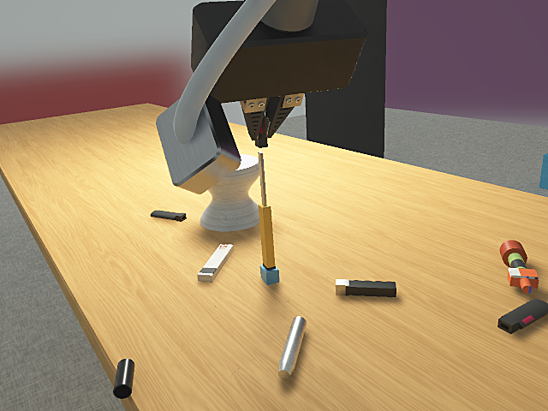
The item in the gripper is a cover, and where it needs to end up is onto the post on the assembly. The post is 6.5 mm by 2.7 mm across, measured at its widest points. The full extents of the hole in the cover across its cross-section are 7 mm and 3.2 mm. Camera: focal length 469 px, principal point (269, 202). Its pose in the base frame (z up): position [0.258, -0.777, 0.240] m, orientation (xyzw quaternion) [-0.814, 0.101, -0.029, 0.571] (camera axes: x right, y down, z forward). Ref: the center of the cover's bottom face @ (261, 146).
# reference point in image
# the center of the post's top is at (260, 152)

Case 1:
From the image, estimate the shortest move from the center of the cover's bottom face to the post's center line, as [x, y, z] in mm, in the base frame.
[-0.7, 4.0, 0.0]
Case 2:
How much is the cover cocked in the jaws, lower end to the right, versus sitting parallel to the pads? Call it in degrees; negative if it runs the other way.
0
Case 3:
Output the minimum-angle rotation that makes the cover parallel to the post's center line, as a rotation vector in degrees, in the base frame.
[0, 0, 0]
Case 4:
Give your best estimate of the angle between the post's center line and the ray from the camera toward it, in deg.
76
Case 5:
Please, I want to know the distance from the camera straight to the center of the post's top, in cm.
43.6 cm
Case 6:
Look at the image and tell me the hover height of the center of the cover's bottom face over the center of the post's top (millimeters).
6.3
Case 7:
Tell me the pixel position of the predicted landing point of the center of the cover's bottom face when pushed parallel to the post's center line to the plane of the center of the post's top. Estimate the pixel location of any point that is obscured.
(261, 153)
